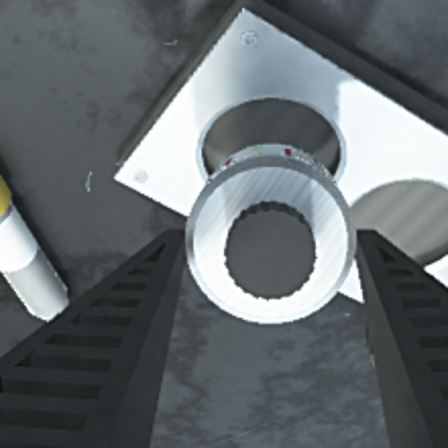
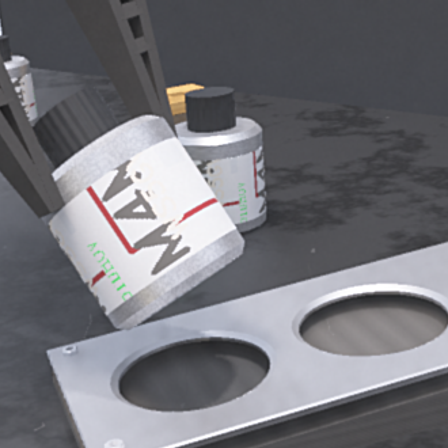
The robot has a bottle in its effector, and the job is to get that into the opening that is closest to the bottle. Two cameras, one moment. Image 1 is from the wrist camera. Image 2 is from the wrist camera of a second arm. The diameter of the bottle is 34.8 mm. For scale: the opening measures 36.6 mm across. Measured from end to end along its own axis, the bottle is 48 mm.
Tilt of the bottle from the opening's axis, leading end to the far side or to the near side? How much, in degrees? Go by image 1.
Far side, 33°

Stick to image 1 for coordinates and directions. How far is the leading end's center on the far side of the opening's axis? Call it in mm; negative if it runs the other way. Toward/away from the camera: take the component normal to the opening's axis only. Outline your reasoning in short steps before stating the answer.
Image 1: leading end at x=271, y=213, opening at x=271, y=158
Image 2: leading end at x=184, y=292, opening at x=193, y=368
Let g be the gap along the axis, d the offset away from image 1's camera, and s the offset to the right in image 1
s ≈ -0.1 mm
In image 1 it looks 13.6 mm out along the axis: 0.62 g + 0.78 d = 13.6
In image 2 it looks 17.2 mm out along the axis: 0.89 g - 0.31 d + 0.34 s = 17.2
Solving: g = 19.9 mm, d = 1.6 mm
Final answer: 1.6
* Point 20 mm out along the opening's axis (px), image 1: x=271, y=209
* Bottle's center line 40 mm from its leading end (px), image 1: x=270, y=247
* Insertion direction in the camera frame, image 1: [0.02, -0.55, 0.84]
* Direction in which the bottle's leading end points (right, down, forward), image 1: [0.02, 0.00, 1.00]
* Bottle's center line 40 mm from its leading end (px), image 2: x=84, y=141
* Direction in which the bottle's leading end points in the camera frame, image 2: [0.56, 0.83, 0.09]
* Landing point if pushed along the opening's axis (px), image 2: x=198, y=369
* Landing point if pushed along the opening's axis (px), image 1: x=271, y=162
